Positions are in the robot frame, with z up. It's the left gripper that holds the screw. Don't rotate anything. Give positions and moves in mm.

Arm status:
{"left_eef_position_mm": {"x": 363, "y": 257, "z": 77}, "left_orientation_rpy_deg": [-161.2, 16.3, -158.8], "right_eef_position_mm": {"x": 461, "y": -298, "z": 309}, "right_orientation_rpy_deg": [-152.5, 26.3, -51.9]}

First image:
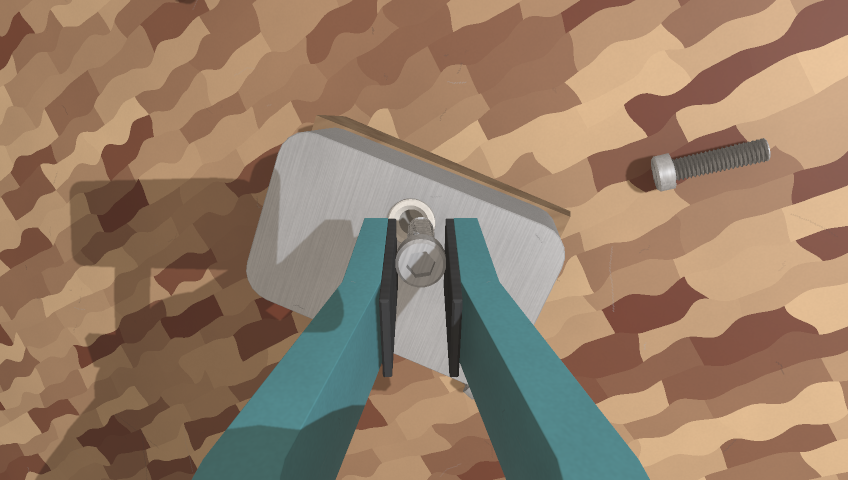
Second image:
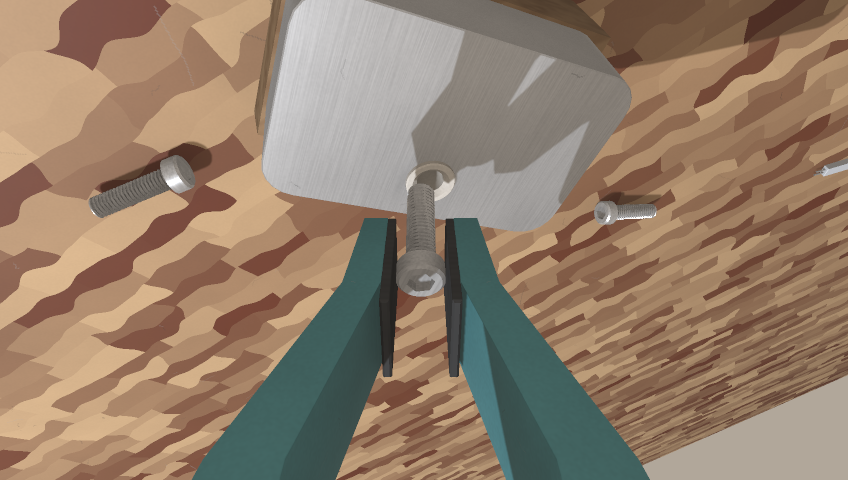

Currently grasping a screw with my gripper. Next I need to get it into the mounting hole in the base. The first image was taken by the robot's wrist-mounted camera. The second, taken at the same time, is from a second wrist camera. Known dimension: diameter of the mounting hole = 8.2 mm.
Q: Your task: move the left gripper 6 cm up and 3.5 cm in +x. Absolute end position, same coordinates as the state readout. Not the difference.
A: {"x": 398, "y": 257, "z": 137}

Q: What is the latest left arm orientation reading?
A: [-161.2, 16.3, -158.8]
